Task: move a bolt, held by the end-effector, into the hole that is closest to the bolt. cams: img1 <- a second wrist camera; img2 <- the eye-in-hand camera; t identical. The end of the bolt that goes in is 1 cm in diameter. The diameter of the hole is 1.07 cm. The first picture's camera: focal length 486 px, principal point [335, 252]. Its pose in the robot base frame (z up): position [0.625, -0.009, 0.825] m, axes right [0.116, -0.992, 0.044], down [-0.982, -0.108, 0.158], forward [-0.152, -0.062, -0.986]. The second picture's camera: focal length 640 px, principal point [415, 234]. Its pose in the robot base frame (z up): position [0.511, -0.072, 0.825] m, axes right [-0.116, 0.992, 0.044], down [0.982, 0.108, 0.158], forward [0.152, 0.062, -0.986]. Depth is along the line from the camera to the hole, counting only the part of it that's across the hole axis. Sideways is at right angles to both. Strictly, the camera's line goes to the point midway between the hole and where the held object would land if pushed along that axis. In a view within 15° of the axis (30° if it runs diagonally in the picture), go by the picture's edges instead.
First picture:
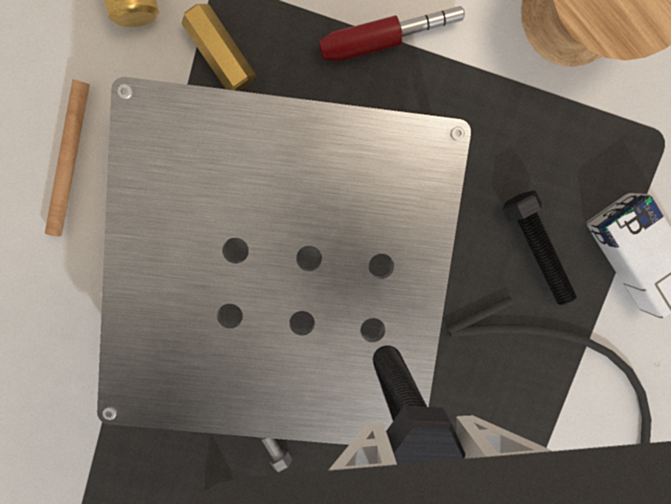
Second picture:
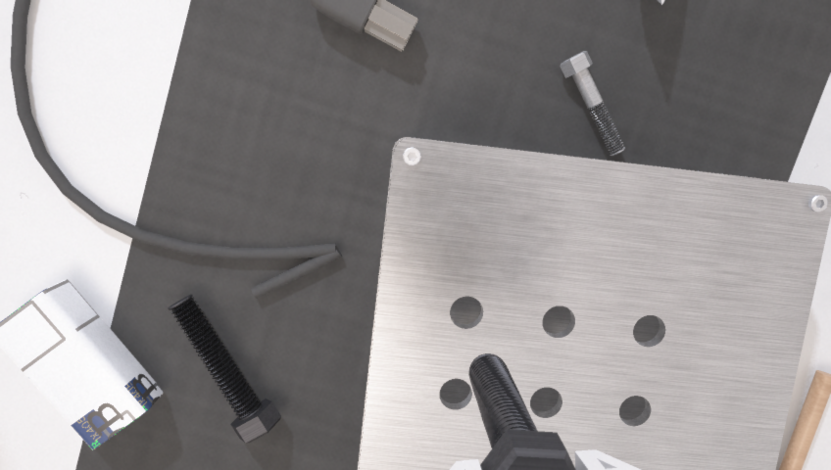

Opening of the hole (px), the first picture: [372, 330]
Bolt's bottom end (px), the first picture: [386, 358]
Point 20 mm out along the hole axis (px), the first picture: [379, 346]
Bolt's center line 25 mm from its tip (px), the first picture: [400, 391]
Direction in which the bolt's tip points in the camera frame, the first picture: [-0.06, -0.16, 0.99]
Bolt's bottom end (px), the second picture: [487, 371]
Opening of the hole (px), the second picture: [466, 312]
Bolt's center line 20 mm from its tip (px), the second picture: [500, 403]
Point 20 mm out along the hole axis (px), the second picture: [475, 332]
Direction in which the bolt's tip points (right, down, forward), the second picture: [-0.03, -0.15, 0.99]
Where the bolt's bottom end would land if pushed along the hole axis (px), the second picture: [467, 323]
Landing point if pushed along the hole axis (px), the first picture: [372, 321]

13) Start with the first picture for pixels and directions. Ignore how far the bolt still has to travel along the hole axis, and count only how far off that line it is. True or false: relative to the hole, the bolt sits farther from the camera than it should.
False
